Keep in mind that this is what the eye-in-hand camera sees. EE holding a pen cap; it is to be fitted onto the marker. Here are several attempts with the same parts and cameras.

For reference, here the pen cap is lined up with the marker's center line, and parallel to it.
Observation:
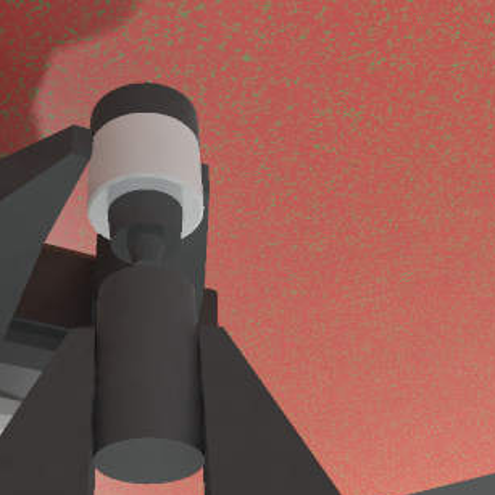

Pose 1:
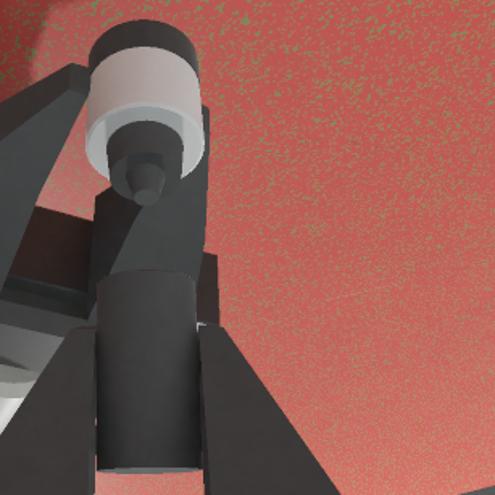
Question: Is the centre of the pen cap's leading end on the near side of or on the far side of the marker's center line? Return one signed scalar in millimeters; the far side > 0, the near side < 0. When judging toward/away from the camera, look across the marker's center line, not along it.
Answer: 8
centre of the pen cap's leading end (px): (145, 282)
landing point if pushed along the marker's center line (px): (144, 228)
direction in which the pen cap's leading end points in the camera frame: [-0.01, -0.93, 0.37]

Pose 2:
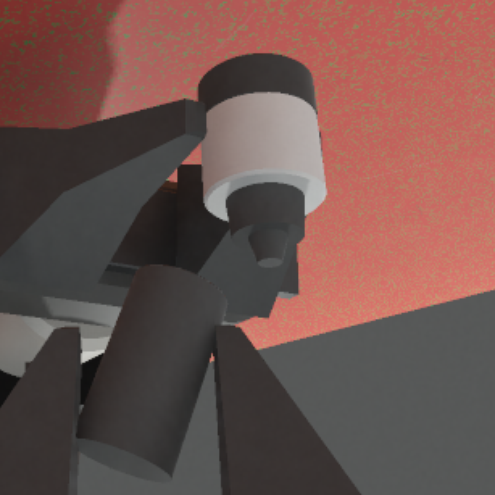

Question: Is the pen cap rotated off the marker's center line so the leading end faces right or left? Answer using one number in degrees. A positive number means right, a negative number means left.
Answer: 20
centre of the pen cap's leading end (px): (181, 289)
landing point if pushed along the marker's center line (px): (180, 264)
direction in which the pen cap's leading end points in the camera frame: [0.34, -0.82, 0.47]

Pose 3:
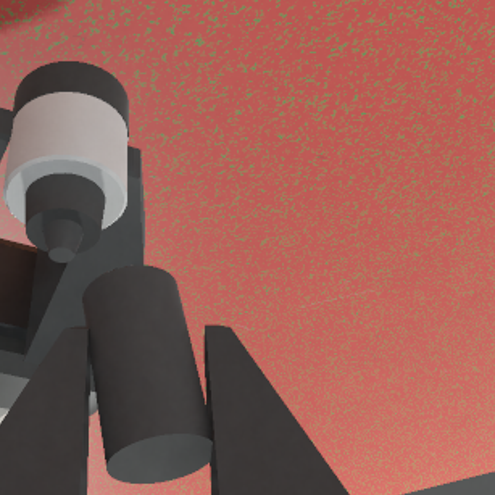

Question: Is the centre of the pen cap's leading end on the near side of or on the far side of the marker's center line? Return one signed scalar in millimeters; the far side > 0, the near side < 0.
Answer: 9

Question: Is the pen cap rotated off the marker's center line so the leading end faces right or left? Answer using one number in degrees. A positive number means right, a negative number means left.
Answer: -9
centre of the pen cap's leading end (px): (129, 293)
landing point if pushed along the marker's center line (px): (129, 286)
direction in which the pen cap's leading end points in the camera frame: [-0.16, -0.74, 0.66]

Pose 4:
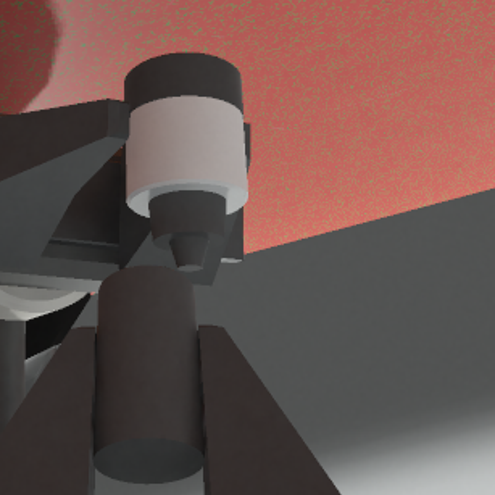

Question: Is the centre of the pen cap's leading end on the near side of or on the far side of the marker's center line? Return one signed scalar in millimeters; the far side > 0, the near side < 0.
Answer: -1

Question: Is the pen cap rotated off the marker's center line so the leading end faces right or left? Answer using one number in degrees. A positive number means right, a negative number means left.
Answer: 0
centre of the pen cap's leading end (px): (146, 292)
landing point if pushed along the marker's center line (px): (145, 268)
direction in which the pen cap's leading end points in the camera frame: [0.00, -0.75, 0.66]

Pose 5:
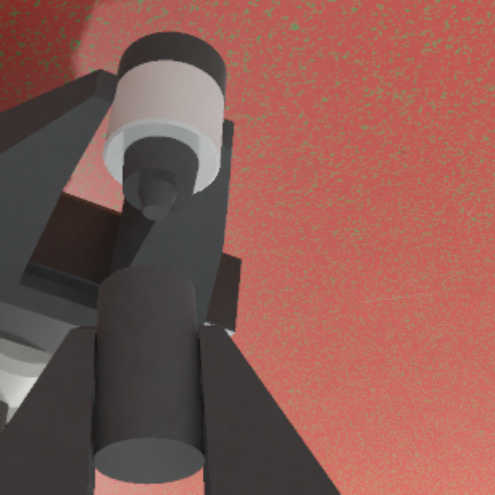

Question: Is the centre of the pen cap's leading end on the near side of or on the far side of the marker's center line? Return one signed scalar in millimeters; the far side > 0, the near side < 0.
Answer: 7

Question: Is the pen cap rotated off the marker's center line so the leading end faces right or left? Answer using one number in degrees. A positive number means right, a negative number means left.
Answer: -7
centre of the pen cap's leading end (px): (146, 292)
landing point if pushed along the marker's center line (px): (153, 236)
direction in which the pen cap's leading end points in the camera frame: [0.00, -0.75, 0.66]

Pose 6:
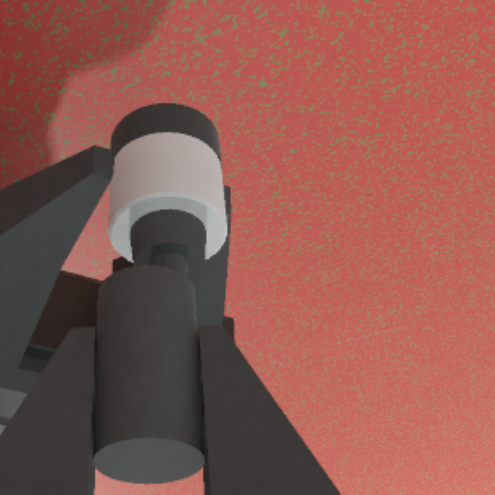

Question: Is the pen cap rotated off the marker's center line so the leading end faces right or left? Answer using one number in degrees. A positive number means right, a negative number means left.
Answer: 0
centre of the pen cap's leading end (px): (146, 292)
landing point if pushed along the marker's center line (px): (146, 287)
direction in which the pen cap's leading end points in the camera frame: [0.00, -0.75, 0.66]

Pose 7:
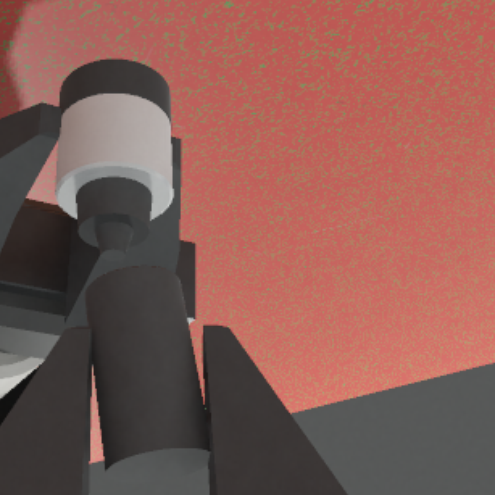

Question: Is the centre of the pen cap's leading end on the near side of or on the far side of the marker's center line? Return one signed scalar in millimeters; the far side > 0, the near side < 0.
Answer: 0

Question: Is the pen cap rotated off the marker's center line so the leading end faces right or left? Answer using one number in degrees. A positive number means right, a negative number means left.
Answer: -8
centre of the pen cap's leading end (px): (132, 288)
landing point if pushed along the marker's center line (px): (132, 254)
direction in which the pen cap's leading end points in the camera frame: [-0.14, -0.82, 0.55]
